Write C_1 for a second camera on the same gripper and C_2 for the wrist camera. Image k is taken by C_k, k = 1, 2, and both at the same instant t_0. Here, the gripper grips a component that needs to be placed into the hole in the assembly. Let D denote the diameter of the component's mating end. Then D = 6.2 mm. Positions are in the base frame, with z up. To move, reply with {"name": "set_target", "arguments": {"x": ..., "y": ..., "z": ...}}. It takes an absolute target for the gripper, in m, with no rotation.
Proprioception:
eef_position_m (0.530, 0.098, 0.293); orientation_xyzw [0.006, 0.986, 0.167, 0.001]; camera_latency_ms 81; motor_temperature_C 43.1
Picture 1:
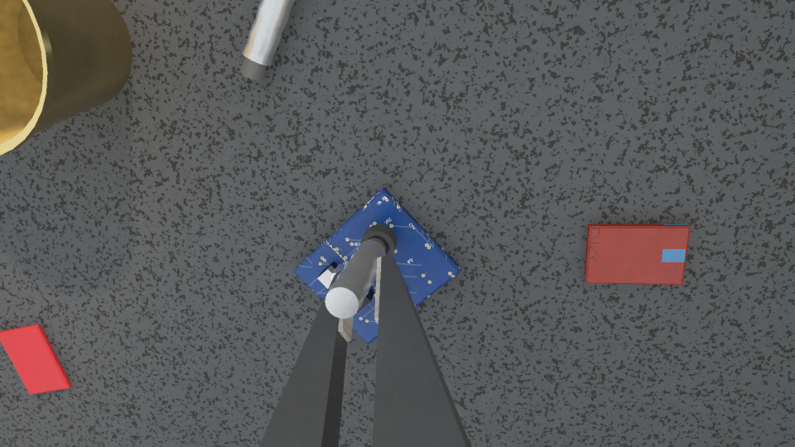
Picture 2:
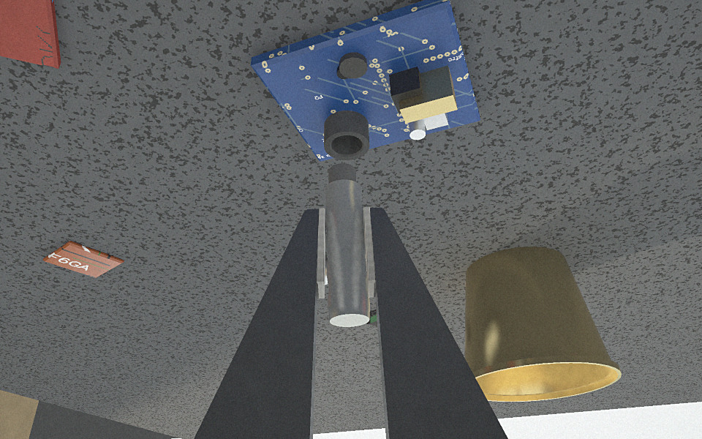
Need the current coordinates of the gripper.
(0.530, 0.098, 0.293)
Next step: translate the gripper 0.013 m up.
{"name": "set_target", "arguments": {"x": 0.530, "y": 0.098, "z": 0.306}}
